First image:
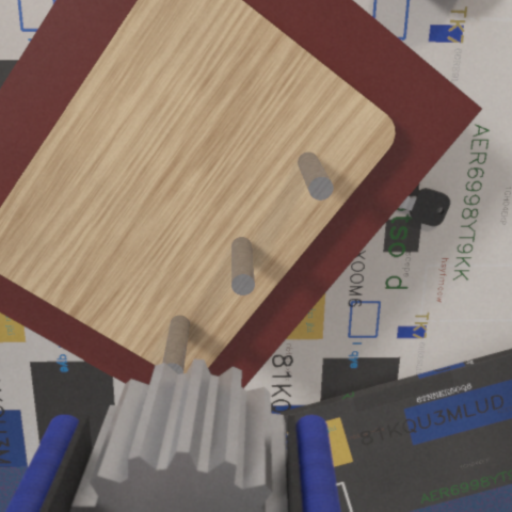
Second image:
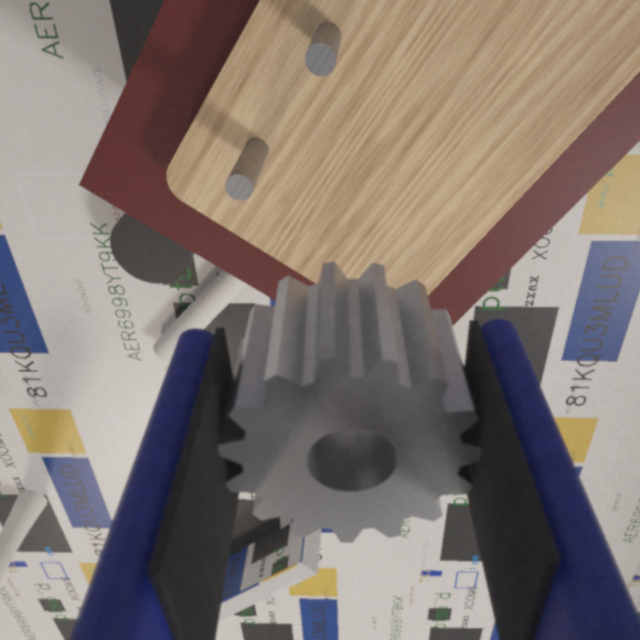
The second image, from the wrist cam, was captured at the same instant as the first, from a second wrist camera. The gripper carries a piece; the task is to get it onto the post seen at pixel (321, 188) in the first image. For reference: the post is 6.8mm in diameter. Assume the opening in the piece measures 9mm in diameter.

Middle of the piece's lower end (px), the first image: (195, 437)
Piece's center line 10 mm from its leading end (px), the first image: (187, 493)
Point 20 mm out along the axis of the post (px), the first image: (333, 213)
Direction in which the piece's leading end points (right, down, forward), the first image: [-0.01, -0.31, 0.95]
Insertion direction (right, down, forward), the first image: [-0.06, -0.31, 0.95]
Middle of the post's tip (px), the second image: (238, 187)
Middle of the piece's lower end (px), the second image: (348, 355)
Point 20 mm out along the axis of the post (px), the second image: (222, 222)
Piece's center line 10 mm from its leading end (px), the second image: (350, 411)
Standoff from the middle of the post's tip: 81.9 mm
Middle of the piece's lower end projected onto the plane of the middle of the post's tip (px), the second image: (359, 140)
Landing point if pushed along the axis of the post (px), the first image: (213, 228)
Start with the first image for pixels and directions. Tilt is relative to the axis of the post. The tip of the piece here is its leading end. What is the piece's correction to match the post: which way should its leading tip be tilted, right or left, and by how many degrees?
Left, 3 degrees
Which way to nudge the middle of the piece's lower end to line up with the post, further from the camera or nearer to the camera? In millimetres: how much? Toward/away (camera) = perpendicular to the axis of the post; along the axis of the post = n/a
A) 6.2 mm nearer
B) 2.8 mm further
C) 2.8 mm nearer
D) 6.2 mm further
A
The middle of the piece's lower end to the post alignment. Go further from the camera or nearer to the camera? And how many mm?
Nearer, 6.2 mm
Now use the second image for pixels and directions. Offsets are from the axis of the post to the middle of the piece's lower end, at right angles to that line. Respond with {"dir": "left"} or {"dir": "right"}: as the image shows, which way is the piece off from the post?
{"dir": "right"}
